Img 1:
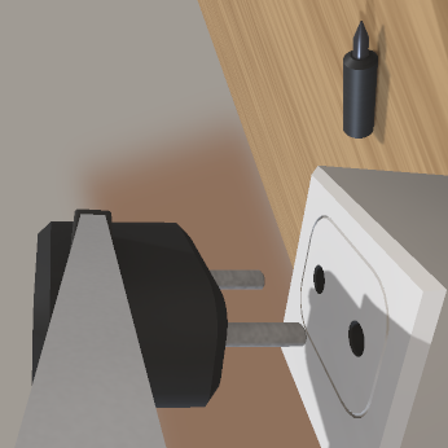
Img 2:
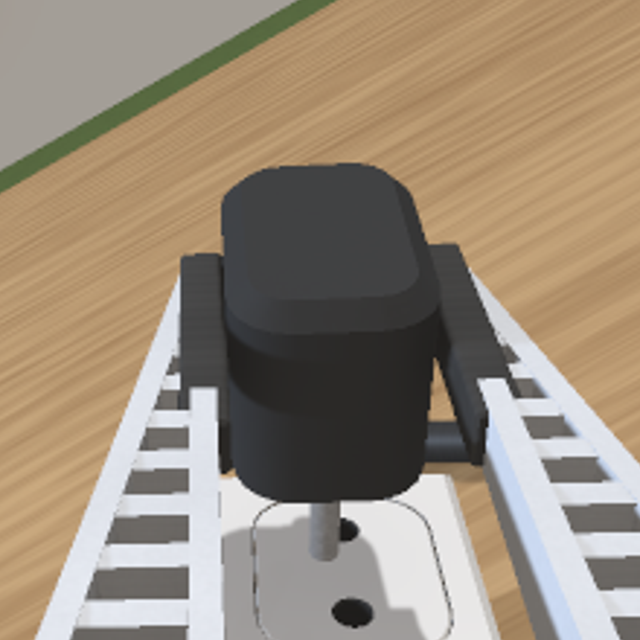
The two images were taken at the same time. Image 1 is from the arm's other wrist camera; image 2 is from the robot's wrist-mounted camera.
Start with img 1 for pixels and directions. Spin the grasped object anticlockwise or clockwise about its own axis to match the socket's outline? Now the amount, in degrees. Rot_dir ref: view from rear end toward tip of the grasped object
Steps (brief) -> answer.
Across its tip, its midline runs from [278, 313] to [281, 296]
Matched to the socket, that would run from [278, 312] to [281, 296]
So it's rolled about 1° anticlockwise
So: 1 deg clockwise
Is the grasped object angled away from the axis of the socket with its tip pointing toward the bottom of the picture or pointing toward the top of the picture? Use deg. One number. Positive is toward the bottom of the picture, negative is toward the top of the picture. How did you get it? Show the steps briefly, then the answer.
Tip at [280, 304]
50 mm back along its center line: [46, 304]
If it were straight, that would be at [50, 280]
The difference has a component of 23.3 px toward the bottom of the picture
At about 4.89 px/mm, that's 23.3 / 4.89 = 4.8 mm
Its rear end leans asin(4.8 / 50) = 6° that way, so its tip points toward the top of the picture
So: -6
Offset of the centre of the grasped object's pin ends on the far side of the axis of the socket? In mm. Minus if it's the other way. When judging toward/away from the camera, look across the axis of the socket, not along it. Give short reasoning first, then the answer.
Img 1: tip at [280, 304], socket at [335, 306]
Img 2: tip at [317, 505], socket at [346, 569]
Let g be the gap along the axis, d the offset away from img 1's camera, and s the offset downward in img 1
s ≈ 0.8 mm
In img 1 it looks 10.6 mm out along the axis: 0.92 g + 0.38 d = 10.6
In img 2 it looks -4.7 mm across the axis (right is positive): -0.65 d - 0.76 s = -4.7
Solving: g = 8.9 mm, d = 6.3 mm
So: +6.3
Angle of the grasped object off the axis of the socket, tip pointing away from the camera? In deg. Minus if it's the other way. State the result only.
+8
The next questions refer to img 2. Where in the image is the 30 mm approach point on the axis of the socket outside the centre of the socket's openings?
[350, 407]
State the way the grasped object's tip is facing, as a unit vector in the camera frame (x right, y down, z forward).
[0.08, 0.80, 0.59]
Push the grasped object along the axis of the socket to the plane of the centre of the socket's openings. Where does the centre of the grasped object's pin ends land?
[317, 549]
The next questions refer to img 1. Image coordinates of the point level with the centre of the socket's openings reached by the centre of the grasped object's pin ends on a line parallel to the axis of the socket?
[323, 309]
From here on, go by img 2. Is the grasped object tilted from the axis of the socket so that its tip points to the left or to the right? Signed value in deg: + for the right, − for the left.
-1
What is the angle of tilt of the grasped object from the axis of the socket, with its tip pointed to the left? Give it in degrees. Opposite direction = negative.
+1
